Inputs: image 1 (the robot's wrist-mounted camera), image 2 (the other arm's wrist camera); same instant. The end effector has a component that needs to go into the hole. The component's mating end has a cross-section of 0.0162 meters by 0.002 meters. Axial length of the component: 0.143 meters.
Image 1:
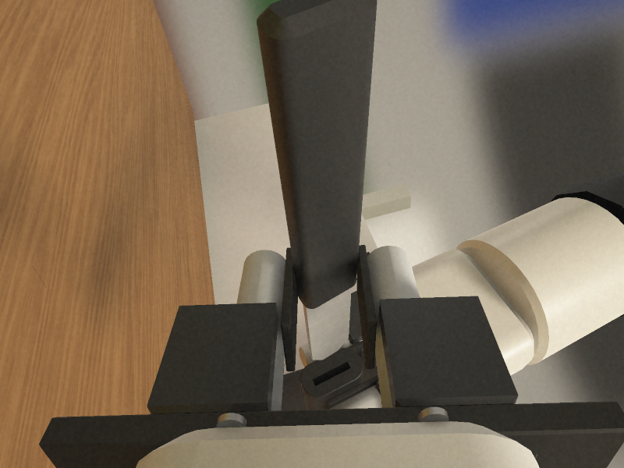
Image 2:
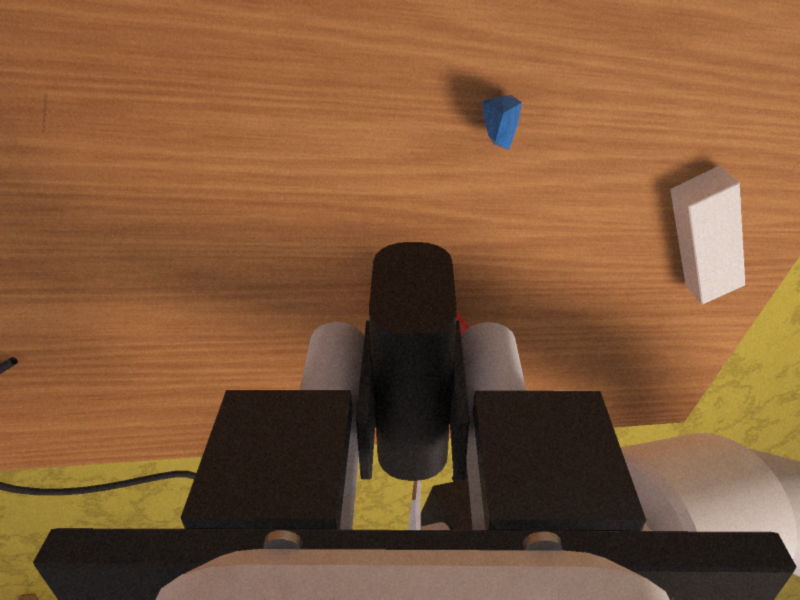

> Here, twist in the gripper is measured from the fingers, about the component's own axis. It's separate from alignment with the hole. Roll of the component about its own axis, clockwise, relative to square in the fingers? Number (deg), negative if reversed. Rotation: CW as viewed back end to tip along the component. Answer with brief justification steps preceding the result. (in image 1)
Across its tip, its midline runs from (321, 358) to (337, 349)
Square in the fingers, that would run from (320, 354) to (338, 353)
So it's rolled about 31° counterclockwise
=> -31
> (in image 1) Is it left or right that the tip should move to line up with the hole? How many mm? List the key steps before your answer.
Tip at (329, 354), hole at (331, 373)
Gap along the axis ≈ 24.9 mm
Pushed straight in, it lands at (330, 374)
Its miss has a component of 1.2 px left
Scale that way ≈ 2.27 px/mm
Offset = 1.2 / 2.27 = 0.5 mm
=> 0.5 mm right
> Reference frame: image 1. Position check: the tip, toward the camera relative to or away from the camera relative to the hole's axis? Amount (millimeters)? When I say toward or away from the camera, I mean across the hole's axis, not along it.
0.1 mm toward
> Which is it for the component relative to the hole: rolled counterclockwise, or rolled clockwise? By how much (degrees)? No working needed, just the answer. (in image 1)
5 deg counterclockwise
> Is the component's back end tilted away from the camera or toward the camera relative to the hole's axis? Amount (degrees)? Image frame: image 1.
0 deg
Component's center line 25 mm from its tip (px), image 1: (328, 329)
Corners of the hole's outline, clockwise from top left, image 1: (312, 379), (347, 361), (350, 368), (315, 386)
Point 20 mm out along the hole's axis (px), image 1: (331, 358)
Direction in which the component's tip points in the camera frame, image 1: [0.03, 0.57, 0.82]
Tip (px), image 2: (414, 487)
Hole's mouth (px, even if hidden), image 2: (415, 426)
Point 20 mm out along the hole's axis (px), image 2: (415, 477)
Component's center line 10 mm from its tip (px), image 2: (414, 509)
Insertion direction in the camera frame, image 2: [0.00, -0.79, -0.62]
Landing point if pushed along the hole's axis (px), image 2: (415, 424)
